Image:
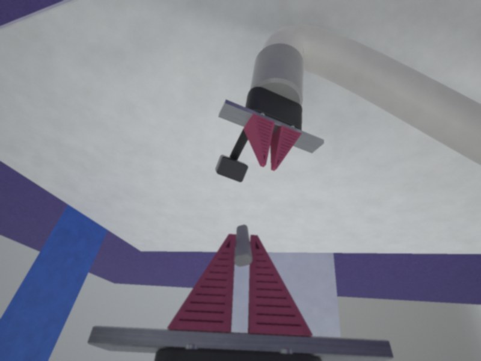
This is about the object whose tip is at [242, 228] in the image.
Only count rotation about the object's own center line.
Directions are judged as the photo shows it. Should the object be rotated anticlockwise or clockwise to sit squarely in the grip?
clockwise
